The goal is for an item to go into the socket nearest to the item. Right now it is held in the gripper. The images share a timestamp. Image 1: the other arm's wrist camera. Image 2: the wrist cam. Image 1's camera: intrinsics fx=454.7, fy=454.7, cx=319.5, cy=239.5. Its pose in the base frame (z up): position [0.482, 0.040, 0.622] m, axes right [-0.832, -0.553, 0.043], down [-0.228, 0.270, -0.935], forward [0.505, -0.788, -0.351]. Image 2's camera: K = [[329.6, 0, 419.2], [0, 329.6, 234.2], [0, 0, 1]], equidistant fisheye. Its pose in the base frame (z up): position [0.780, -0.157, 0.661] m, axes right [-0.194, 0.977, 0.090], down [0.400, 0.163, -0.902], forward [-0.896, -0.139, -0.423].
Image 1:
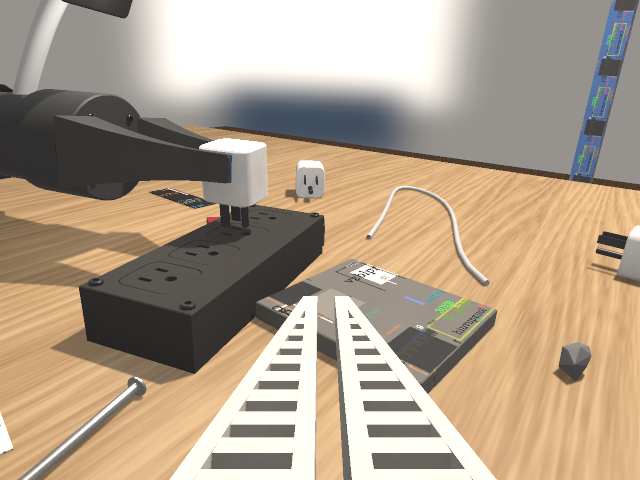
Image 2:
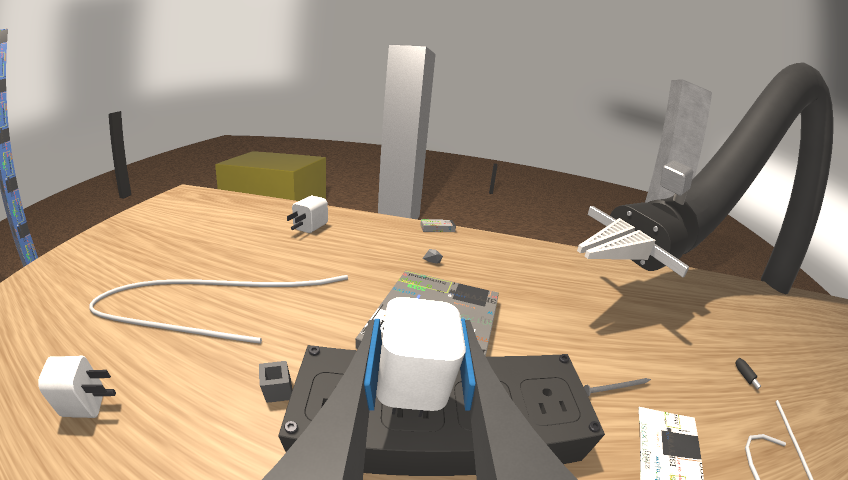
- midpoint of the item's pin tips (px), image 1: (237, 224)
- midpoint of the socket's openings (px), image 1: (238, 232)
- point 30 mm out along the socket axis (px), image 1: (237, 187)
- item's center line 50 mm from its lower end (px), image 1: (233, 149)
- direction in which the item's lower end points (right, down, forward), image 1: [-0.02, 0.91, 0.41]
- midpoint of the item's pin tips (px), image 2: (407, 402)
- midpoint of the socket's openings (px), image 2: (412, 403)
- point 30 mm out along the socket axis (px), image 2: (418, 365)
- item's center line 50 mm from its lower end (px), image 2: (423, 330)
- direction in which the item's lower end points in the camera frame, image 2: [-0.15, 0.90, 0.42]
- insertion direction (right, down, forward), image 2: [-0.09, 0.90, 0.42]
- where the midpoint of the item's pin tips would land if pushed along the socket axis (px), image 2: (406, 407)
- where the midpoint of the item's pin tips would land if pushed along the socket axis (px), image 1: (237, 230)
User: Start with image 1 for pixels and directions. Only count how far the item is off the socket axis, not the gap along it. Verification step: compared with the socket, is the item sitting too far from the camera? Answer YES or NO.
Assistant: YES
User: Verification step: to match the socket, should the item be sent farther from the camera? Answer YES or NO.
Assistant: NO
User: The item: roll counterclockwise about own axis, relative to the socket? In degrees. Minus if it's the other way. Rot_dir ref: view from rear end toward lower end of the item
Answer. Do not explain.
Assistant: -1.1
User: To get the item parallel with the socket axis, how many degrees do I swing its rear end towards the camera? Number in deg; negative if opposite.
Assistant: -3.2
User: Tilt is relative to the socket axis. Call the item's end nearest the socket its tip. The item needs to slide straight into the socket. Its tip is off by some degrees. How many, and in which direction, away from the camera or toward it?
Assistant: 3.2 degrees, away from the camera.
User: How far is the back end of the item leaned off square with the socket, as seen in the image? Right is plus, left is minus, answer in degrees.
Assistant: -1.8°
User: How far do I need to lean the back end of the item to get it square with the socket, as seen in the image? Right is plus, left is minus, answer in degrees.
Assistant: 1.8°
